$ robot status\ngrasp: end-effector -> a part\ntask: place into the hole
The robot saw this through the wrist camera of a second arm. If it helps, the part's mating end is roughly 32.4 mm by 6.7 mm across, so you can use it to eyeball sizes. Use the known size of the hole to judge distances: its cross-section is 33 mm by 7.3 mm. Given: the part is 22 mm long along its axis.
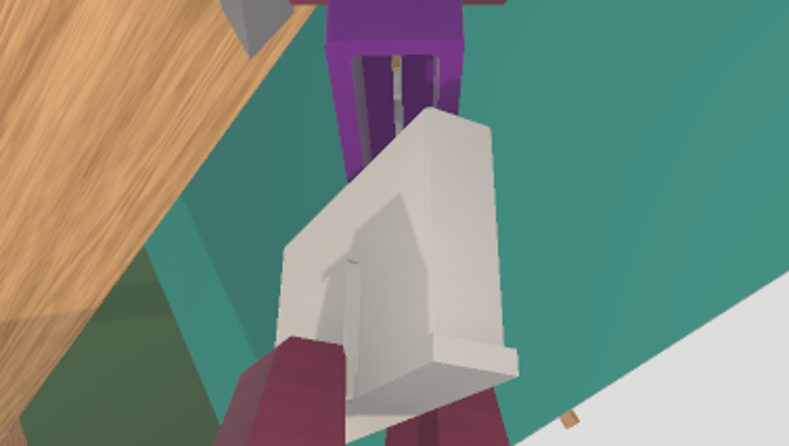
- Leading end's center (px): [373, 195]
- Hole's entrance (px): [398, 157]
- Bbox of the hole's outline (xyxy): [349, 54, 440, 226]
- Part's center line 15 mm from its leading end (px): [368, 338]
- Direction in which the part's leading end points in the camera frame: [0.01, -0.87, 0.49]
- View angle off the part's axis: 61°
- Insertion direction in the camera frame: [0.00, -0.89, 0.45]
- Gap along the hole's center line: 3 mm
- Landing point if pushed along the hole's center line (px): [373, 169]

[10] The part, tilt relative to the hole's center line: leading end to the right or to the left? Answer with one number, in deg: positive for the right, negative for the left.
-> 0

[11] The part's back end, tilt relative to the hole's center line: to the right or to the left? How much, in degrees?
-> 0°

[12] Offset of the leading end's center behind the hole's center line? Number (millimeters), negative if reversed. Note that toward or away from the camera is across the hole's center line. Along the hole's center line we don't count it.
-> 3

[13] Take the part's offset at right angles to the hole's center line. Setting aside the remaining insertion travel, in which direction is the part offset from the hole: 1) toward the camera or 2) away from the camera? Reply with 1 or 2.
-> 2

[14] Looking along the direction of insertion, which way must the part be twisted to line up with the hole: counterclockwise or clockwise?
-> counterclockwise

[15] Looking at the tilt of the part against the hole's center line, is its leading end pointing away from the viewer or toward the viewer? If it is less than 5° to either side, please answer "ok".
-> ok
